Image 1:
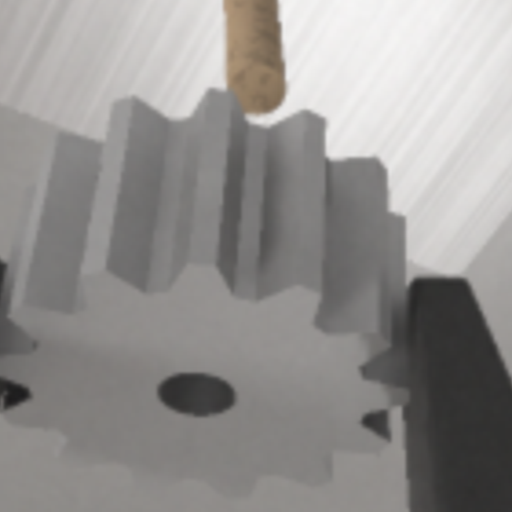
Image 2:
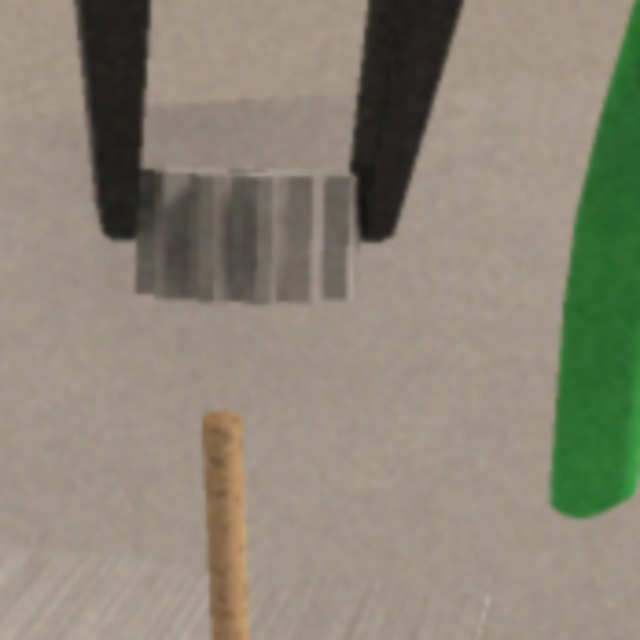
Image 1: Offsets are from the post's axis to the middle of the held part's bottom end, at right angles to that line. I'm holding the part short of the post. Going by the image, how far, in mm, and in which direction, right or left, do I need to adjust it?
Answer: 5 mm, right
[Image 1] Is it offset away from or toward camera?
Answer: Away
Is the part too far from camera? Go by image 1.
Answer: Yes
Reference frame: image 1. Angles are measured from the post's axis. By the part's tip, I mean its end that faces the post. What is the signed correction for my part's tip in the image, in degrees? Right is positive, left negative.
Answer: -5°
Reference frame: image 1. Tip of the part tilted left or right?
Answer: Right
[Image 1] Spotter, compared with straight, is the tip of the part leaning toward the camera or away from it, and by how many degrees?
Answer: Toward the camera, 11°
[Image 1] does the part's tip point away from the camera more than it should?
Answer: no
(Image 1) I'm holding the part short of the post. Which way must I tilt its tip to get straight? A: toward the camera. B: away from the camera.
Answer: B
